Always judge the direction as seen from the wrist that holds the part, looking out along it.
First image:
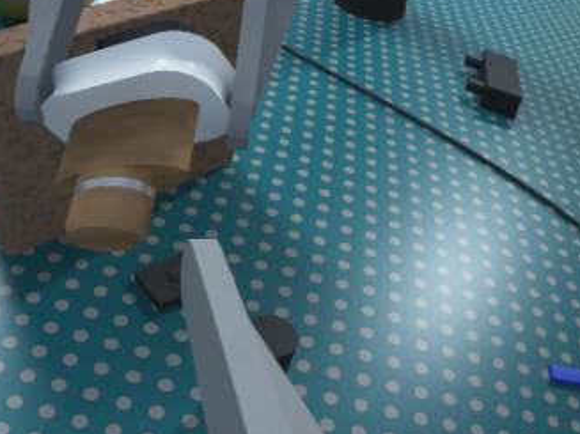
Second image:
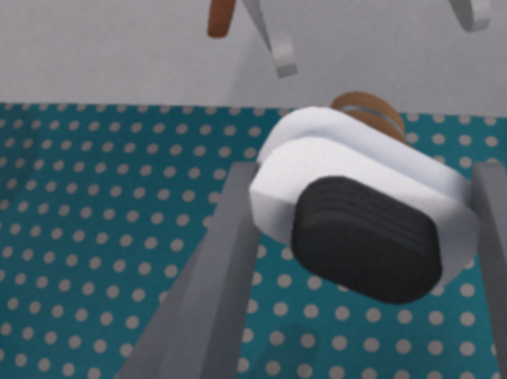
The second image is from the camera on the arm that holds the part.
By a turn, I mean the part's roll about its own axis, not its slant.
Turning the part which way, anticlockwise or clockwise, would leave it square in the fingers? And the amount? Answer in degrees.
Anticlockwise, 31°
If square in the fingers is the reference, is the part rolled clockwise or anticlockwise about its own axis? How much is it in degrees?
Clockwise, 31°
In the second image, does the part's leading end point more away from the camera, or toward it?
Away
